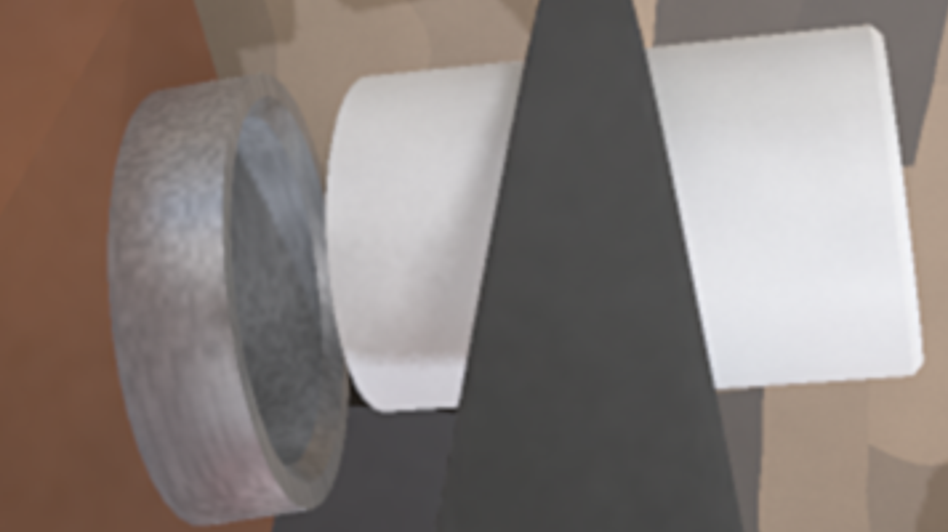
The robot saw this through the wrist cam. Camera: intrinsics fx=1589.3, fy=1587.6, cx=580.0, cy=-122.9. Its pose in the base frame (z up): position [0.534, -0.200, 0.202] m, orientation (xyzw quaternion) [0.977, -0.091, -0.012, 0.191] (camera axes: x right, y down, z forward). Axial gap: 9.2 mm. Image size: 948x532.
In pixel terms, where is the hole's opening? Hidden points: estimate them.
(292, 283)
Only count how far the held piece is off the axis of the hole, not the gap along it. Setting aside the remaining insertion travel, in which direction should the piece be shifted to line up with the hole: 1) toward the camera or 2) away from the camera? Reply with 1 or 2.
1
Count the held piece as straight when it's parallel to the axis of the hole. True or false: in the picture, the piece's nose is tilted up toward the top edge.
True
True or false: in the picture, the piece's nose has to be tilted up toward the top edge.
False
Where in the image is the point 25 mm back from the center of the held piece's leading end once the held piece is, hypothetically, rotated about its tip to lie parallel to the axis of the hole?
(600, 203)
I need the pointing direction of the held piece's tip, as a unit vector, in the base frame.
[-0.99, 0.01, -0.11]
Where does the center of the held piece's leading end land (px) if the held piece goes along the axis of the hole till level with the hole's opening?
(300, 252)
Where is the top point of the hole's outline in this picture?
(272, 114)
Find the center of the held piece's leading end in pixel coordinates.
(380, 239)
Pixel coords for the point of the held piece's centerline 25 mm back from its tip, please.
(600, 220)
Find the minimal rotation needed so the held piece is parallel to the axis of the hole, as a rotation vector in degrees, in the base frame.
[0, 6, 1]
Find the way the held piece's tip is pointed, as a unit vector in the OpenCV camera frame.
[-0.98, 0.12, 0.15]
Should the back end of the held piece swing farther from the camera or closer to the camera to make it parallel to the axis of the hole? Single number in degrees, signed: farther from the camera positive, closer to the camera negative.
4.8
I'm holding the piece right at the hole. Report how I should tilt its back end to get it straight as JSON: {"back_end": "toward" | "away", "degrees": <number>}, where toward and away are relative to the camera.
{"back_end": "away", "degrees": 4.8}
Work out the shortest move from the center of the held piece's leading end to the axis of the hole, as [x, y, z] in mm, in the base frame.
[0.0, 0.0, 5.7]
